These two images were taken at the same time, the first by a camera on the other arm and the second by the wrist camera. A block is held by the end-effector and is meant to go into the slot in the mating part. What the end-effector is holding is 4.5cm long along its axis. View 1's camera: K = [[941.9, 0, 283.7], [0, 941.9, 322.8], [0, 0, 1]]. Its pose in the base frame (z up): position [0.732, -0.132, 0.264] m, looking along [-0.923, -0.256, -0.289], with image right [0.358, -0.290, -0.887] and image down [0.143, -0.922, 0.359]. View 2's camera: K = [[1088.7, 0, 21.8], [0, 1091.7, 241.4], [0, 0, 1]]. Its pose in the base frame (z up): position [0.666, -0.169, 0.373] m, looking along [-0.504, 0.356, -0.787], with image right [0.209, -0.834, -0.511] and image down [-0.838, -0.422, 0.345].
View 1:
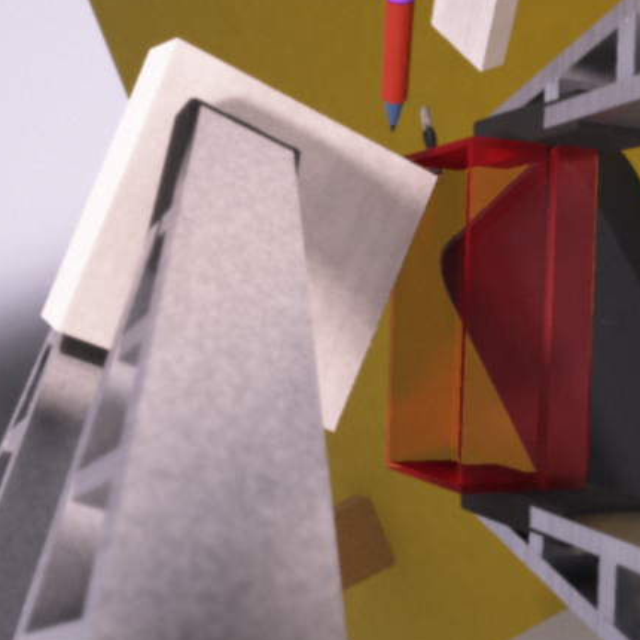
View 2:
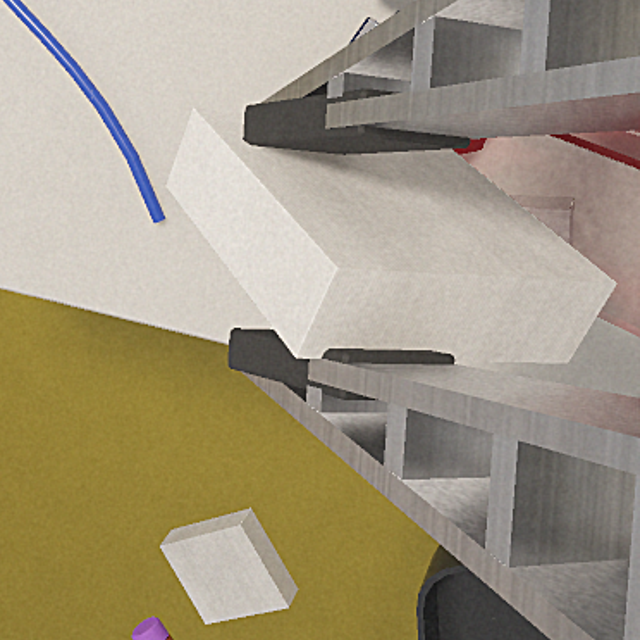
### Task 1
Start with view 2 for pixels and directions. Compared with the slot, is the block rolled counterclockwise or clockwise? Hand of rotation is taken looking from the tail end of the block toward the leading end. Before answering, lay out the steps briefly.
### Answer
Across its leading end, its midline runs from (476, 276) to (516, 201)
Matched to the slot, that would run from (479, 279) to (513, 198)
So it's rolled about 7° clockwise
Answer: clockwise

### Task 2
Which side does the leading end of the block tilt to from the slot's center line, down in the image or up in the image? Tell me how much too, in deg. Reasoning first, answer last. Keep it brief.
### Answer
Leading end at (496, 239)
30 mm back along its center line: (329, 227)
If it were straight, that would be at (375, 274)
The difference has a component of 58.3 px up in the image
At about 7.38 px/mm, that's 58.3 / 7.38 = 7.9 mm
Its tail end leans asin(7.9 / 30) = 15° that way, so its leading end points down in the image
Answer: 15° down

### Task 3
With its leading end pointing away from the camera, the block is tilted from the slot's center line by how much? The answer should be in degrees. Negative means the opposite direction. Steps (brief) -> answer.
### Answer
Leading end at (496, 239)
30 mm back along its center line: (329, 227)
If it were straight, that would be at (375, 274)
The difference has a component of 37.3 px away from the camera
At about 6.05 px/mm, that's 37.3 / 6.05 = 6.2 mm
Its tail end leans asin(6.2 / 30) = 12° that way, so its leading end points toward the camera
Answer: -12

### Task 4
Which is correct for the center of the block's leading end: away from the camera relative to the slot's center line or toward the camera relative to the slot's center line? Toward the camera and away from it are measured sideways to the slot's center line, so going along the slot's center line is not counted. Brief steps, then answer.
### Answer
View 2: leading end at (496, 239), slot at (548, 210)
View 1: leading end at (366, 298), slot at (425, 314)
Let g be the gap along the axis, d the offset away from view 2's camera, and s the offset downward in view 2
s ≈ 2.1 mm
In view 2 it looks 8.0 mm out along the axis: 0.48 g + 0.88 d - 0.01 s = 8.0
In view 1 it looks 9.4 mm out along the axis: 0.87 g + 0.32 d + 0.39 s = 9.4
Solving: g = 8.1 mm, d = 4.7 mm
Answer: away

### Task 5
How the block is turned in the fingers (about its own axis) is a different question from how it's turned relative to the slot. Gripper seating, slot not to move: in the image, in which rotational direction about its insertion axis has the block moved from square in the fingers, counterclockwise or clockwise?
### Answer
Clockwise

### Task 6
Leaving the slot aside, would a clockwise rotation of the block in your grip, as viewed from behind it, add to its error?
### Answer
Yes

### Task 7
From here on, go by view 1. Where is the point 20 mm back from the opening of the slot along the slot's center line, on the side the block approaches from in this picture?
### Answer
(308, 310)

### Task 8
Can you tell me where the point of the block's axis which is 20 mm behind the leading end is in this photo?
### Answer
(258, 250)

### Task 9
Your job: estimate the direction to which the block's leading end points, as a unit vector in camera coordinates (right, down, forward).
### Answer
[0.84, 0.35, 0.42]

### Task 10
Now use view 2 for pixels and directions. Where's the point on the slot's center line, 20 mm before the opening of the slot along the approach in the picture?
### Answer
(475, 230)

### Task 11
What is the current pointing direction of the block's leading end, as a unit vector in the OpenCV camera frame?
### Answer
[0.93, 0.05, 0.36]

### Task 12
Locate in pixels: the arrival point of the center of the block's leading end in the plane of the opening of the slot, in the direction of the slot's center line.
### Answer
(525, 231)

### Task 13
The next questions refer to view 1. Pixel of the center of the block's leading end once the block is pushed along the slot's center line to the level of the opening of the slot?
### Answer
(412, 300)

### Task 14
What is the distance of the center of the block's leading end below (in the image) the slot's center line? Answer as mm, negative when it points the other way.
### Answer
-2.2

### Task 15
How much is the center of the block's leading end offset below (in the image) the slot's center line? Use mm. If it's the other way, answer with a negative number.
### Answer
-2.2
